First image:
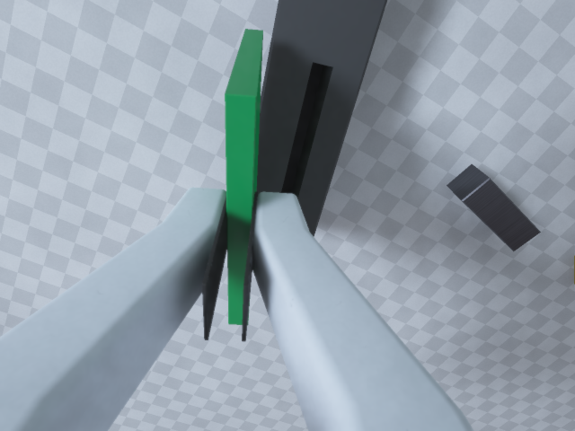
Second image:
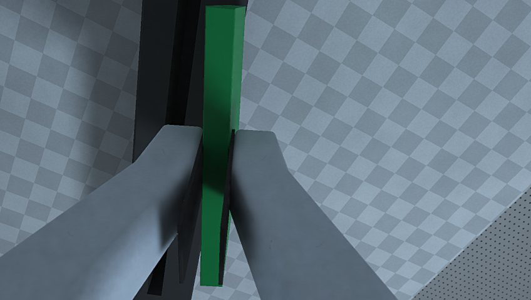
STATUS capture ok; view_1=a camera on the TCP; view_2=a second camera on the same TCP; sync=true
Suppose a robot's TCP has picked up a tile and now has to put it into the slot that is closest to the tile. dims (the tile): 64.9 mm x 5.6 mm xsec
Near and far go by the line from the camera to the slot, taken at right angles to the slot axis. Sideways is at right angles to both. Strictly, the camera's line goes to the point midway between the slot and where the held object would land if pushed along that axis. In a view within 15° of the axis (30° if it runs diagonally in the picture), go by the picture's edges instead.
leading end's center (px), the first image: (251, 128)
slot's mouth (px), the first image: (300, 153)
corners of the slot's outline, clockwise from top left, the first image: (312, 62), (333, 67), (290, 225), (273, 222)
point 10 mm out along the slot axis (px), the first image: (301, 162)
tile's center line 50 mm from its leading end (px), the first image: (242, 208)
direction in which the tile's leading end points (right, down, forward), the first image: [-0.03, -0.60, 0.80]
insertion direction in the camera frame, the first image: [-0.03, -0.49, 0.87]
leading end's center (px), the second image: (232, 100)
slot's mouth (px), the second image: (181, 63)
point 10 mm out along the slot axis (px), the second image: (177, 71)
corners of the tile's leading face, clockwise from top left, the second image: (229, 4), (245, 6), (235, 180), (221, 179)
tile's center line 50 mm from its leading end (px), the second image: (220, 148)
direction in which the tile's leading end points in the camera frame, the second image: [-0.02, -0.37, 0.93]
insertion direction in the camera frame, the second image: [-0.03, -0.49, 0.87]
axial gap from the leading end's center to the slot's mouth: 6.3 mm
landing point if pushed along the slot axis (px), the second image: (233, 94)
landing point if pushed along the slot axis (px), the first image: (252, 123)
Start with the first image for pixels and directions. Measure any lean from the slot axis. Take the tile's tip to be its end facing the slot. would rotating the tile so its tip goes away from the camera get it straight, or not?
yes
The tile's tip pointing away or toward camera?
toward
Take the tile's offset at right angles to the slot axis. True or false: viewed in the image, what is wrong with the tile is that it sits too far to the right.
False
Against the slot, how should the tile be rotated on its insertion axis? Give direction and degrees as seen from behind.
Clockwise 8.0°
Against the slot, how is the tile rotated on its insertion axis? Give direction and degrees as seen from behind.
Anticlockwise 8.0°
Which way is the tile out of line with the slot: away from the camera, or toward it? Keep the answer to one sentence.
It is out of line toward the camera.
